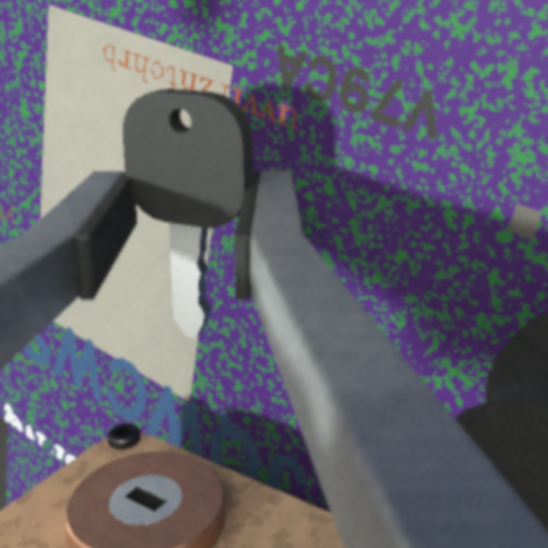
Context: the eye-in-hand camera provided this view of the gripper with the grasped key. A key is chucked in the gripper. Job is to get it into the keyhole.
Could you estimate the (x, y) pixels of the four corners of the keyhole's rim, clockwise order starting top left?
(123, 497), (137, 486), (167, 500), (154, 512)
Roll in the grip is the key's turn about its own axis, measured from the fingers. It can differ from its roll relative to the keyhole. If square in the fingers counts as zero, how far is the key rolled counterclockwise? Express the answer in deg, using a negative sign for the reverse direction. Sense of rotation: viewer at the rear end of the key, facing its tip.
-22
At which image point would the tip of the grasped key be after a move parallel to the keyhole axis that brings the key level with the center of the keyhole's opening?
(200, 472)
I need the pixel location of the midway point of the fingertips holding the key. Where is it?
(192, 197)
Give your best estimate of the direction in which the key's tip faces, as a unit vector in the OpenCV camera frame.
[0.00, 0.96, 0.26]
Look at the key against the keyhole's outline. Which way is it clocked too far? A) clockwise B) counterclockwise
B
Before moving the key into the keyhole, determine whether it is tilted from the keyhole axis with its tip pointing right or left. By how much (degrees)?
0 deg
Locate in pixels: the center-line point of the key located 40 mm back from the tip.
(185, 106)
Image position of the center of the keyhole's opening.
(145, 498)
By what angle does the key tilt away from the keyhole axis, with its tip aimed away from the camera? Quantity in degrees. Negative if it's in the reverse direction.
0
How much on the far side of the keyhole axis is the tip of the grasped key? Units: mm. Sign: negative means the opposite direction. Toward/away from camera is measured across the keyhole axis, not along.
5
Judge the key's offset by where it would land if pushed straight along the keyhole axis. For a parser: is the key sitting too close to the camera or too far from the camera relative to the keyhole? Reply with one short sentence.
It is too far from the camera.
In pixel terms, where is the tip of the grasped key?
(194, 333)
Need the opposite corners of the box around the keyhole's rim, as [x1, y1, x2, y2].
[123, 486, 167, 512]
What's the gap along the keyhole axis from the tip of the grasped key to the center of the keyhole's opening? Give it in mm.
28 mm
